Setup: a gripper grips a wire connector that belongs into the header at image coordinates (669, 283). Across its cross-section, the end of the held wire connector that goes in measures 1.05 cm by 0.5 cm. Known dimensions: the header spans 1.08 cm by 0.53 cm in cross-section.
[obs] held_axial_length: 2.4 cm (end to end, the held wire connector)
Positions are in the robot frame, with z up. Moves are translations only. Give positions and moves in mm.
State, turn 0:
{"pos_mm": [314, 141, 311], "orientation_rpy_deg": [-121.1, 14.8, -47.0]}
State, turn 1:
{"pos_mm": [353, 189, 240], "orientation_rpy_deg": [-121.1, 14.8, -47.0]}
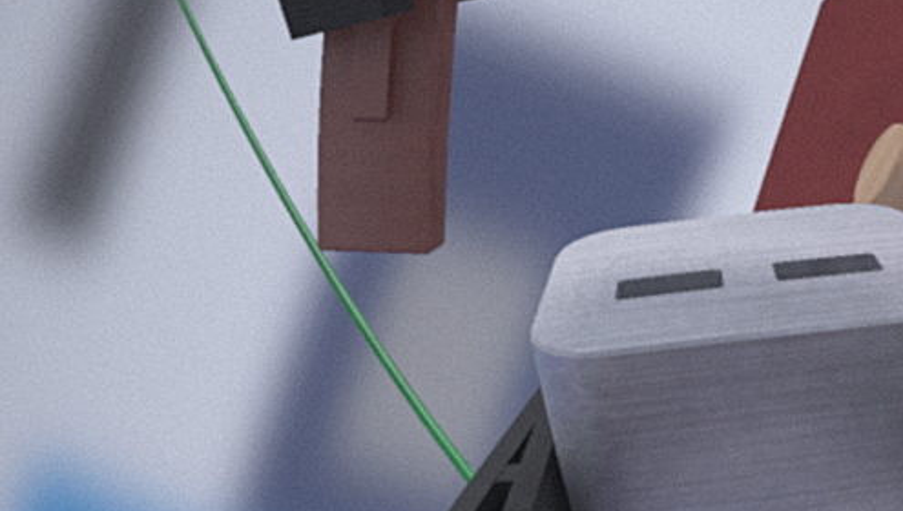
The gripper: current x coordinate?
353 mm

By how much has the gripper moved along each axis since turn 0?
[39, 48, -71]

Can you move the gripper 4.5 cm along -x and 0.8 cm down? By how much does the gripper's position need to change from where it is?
[-45, 0, -8]
